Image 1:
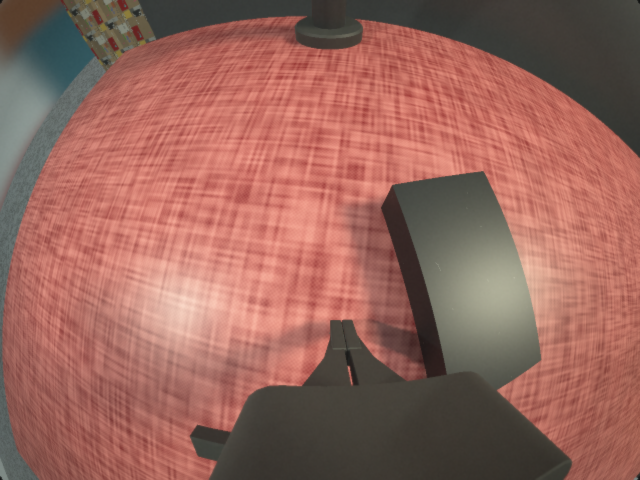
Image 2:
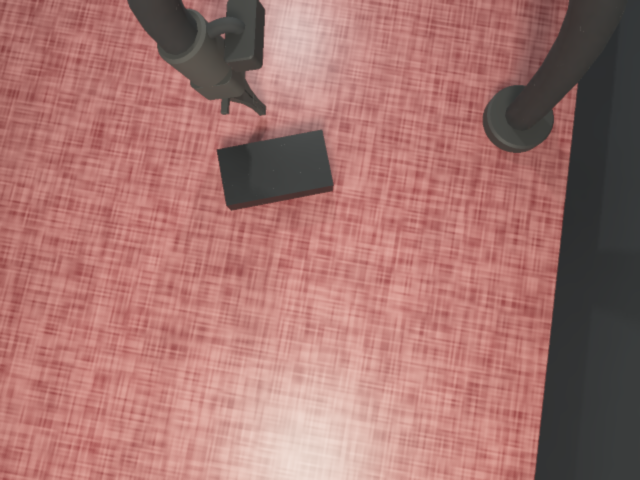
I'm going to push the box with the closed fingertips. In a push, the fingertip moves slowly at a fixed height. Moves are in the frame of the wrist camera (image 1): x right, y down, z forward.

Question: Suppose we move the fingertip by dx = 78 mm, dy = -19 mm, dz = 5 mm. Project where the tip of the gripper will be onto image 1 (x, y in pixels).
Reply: [458, 287]

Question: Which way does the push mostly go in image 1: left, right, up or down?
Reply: right

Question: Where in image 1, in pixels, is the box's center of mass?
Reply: [468, 284]

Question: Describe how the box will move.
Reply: It slides along with almost no turn.

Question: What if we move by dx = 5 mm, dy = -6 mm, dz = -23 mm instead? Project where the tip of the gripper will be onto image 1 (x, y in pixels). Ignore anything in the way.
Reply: [355, 331]
